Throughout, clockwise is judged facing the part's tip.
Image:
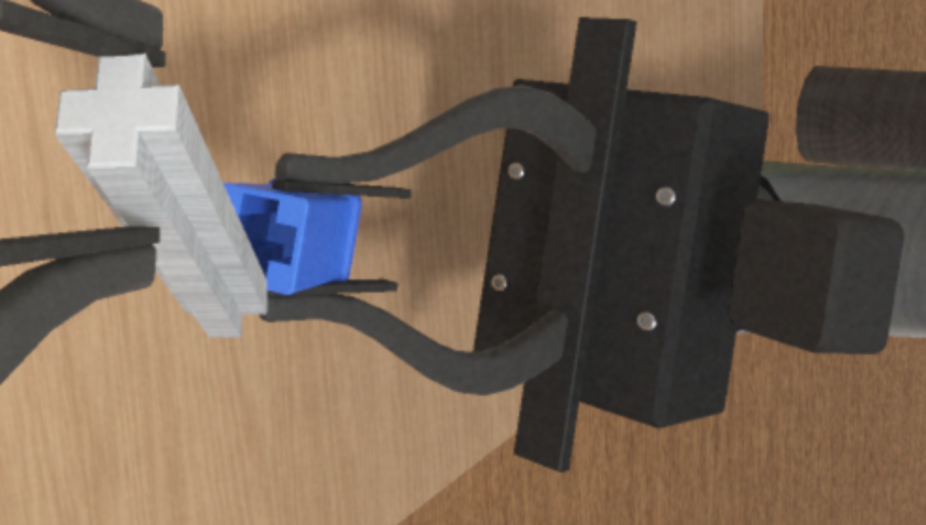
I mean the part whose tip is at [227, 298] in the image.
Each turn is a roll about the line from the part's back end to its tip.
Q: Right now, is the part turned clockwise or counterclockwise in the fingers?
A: clockwise
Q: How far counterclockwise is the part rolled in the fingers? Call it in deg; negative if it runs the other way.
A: -3
